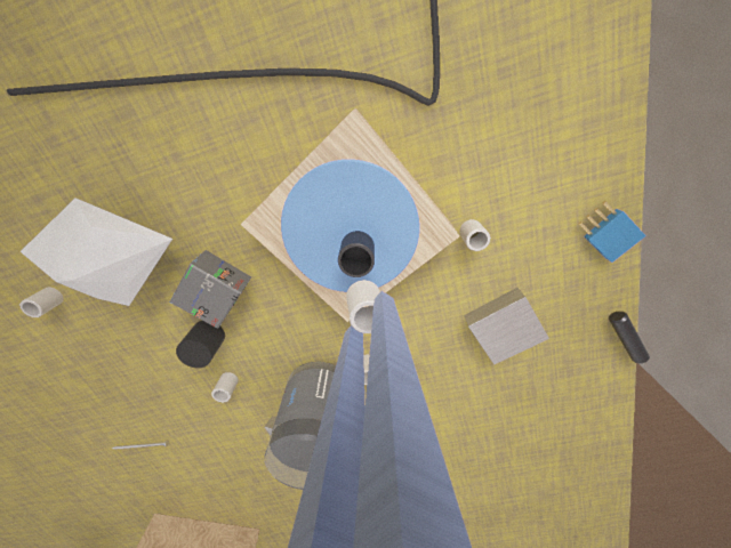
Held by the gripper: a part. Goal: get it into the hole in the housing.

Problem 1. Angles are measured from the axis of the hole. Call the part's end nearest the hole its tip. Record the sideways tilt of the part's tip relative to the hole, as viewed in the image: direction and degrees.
Left, 8°

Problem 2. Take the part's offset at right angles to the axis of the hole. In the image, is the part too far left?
No

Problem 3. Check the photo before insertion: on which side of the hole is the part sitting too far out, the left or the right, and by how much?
The right, 4 mm

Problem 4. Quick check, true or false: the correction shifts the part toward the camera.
False

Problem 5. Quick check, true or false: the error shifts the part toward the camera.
True

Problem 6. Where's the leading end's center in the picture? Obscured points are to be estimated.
(363, 295)

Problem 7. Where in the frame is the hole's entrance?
(356, 261)

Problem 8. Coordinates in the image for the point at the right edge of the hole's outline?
(371, 262)

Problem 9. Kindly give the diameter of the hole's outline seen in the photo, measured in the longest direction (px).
31 px

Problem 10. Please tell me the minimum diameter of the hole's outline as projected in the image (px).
28 px

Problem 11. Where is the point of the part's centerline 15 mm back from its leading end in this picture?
(368, 316)

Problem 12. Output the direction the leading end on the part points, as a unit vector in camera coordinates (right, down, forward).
[-0.12, -0.41, 0.91]

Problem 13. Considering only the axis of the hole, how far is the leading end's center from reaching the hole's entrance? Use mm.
35 mm

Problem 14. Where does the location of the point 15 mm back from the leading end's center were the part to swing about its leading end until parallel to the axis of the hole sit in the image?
(362, 317)

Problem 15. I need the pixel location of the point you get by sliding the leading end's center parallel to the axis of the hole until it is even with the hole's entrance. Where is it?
(365, 258)

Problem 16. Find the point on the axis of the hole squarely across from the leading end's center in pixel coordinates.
(351, 299)
